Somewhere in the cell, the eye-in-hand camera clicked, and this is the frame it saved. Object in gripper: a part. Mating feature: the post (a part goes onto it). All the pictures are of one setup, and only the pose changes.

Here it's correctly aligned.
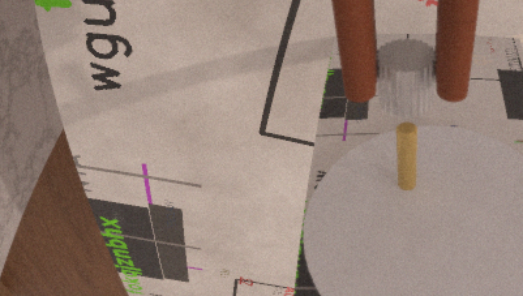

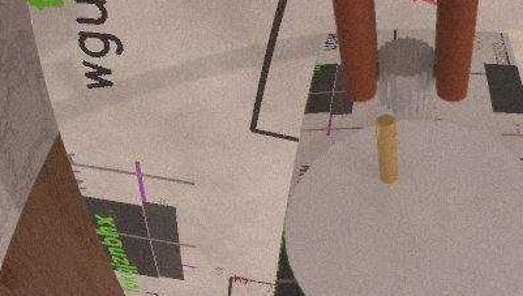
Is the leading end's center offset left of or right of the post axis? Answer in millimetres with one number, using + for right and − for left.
5.6
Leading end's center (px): (406, 95)
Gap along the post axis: 9.3 mm
